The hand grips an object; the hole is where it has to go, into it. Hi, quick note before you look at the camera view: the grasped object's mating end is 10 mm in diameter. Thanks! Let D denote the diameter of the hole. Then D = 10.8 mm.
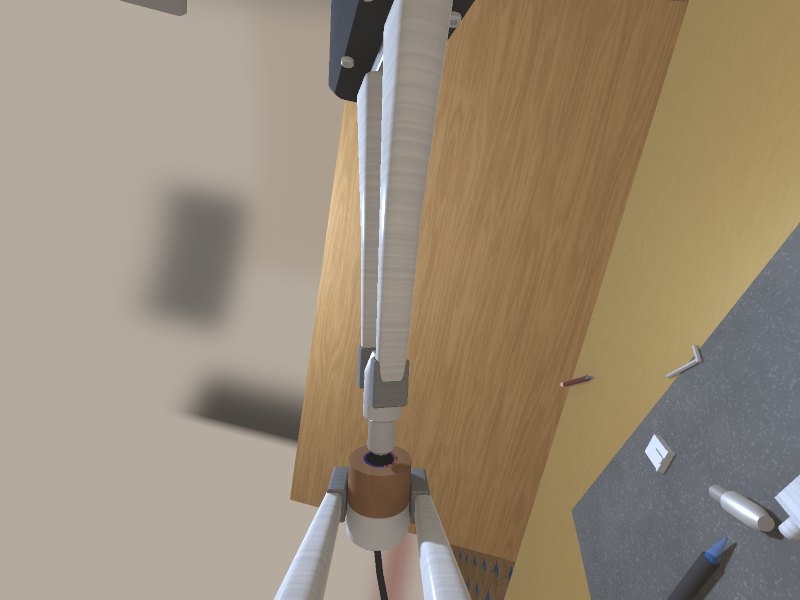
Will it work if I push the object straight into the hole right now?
Yes. It's lined up and straight, so guide it straight in.
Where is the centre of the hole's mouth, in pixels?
(380, 458)
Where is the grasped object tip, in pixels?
(380, 450)
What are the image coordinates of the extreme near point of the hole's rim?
(380, 466)
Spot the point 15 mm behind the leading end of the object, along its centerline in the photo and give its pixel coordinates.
(382, 411)
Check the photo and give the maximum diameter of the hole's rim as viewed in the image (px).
29 px
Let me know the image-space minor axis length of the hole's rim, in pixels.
15 px
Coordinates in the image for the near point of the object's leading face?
(380, 455)
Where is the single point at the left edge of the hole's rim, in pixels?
(365, 457)
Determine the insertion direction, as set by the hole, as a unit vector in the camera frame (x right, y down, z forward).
[-0.05, 1.00, 0.05]
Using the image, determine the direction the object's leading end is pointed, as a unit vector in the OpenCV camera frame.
[-0.05, 1.00, 0.05]
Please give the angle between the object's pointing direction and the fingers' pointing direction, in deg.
0 degrees
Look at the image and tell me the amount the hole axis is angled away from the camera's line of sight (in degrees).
62 degrees
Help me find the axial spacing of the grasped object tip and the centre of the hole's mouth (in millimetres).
3.0 mm
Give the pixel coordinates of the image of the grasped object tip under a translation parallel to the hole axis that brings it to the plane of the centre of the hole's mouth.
(380, 458)
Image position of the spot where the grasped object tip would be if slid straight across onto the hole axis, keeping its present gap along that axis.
(380, 450)
